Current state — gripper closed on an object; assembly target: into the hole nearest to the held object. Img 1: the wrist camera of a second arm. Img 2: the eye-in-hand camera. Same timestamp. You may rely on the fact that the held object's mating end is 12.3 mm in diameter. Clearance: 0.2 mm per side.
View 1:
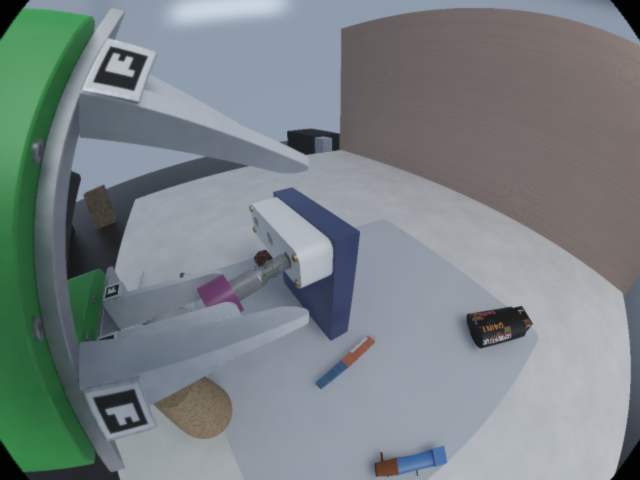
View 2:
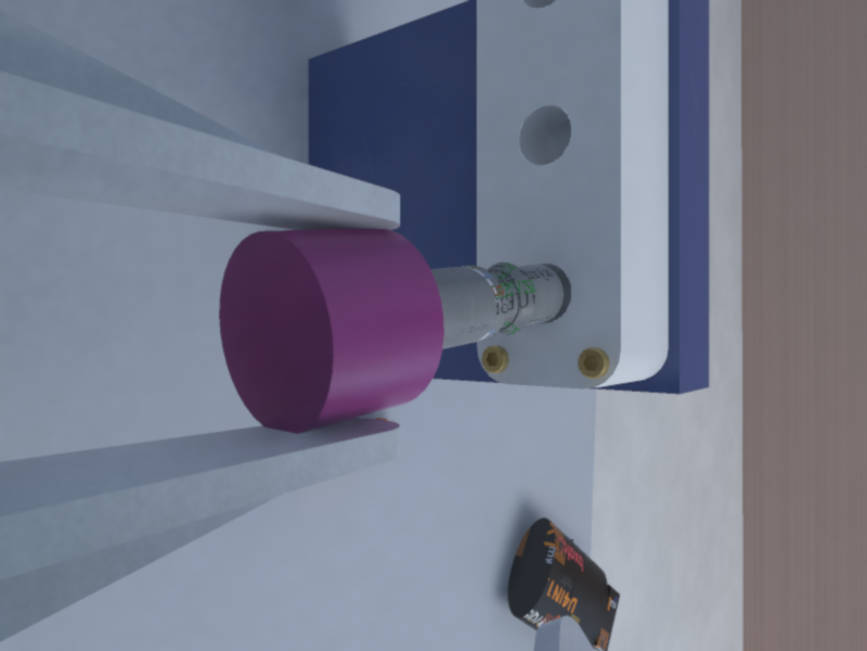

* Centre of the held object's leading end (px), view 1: (285, 260)
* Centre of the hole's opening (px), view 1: (287, 260)
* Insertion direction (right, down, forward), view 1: [0.84, -0.31, 0.45]
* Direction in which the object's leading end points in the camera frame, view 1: [0.76, -0.45, 0.47]
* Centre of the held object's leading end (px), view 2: (540, 293)
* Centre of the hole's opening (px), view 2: (544, 293)
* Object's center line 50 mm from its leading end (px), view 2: (357, 321)
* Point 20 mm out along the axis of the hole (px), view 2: (492, 289)
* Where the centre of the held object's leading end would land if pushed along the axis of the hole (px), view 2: (544, 293)
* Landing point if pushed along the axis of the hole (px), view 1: (287, 260)
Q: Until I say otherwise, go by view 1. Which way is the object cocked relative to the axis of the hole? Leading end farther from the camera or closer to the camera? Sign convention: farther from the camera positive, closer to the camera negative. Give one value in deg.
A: +1
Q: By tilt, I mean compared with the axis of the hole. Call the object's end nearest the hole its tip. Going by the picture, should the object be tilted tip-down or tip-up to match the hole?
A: tip-down
